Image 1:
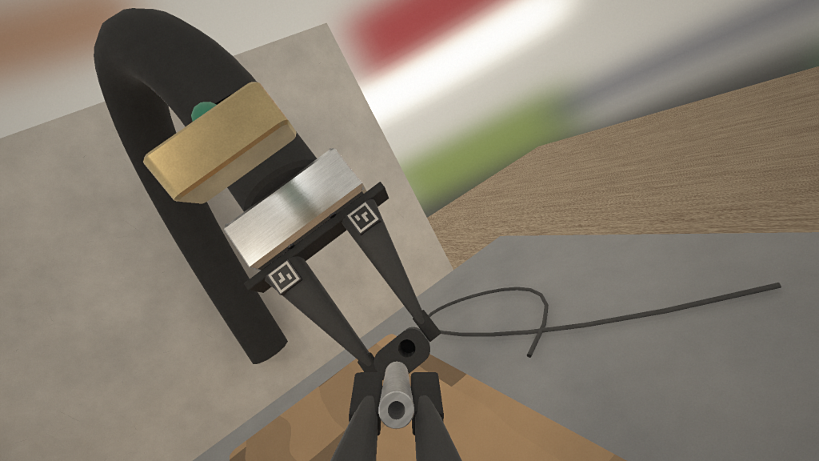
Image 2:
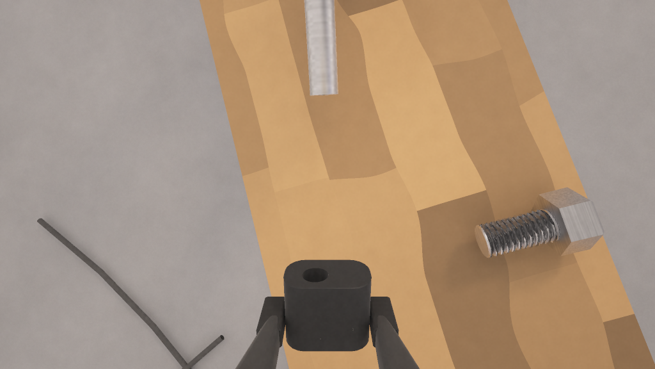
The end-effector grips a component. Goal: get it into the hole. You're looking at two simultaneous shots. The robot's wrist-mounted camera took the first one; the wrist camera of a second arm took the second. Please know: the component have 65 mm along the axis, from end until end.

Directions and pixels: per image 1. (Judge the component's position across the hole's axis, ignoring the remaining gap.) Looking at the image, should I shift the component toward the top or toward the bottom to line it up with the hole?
Shift it toward the top of the image.
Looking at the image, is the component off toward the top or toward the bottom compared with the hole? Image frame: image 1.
It's off toward the bottom of the image.
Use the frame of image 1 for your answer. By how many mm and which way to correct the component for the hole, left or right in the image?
1.3 mm right
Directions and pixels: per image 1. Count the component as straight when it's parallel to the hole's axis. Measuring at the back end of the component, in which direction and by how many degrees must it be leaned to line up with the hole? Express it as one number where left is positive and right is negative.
+4°
